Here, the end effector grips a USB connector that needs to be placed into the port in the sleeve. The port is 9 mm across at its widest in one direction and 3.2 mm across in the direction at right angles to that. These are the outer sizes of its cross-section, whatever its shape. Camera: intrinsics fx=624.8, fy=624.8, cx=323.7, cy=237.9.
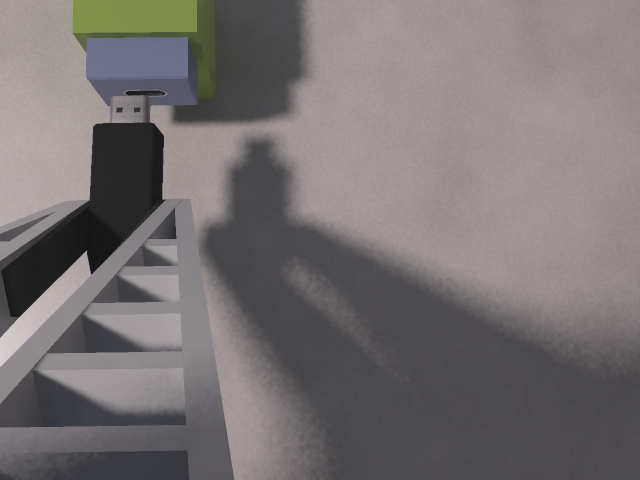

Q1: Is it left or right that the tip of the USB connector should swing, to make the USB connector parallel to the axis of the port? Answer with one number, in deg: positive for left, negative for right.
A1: +1
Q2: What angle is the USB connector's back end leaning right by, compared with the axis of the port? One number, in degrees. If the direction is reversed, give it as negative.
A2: -1
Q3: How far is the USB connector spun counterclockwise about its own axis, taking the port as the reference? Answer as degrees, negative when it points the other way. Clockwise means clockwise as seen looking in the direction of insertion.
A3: +4
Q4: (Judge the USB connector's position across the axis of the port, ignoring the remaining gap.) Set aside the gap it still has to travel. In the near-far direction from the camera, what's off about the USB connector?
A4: It's too near the camera.
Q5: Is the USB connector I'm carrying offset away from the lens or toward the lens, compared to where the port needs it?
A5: It's offset toward the lens.
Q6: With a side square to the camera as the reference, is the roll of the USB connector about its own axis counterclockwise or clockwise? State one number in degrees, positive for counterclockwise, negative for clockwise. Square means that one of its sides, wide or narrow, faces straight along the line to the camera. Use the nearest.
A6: +18
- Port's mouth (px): (145, 93)
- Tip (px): (130, 97)
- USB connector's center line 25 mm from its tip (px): (126, 213)
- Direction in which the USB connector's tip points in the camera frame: [-0.02, -0.99, 0.17]
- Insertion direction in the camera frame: [-0.04, -0.99, 0.16]
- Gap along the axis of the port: 6 mm
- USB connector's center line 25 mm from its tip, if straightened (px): (129, 213)
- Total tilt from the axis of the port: 1°
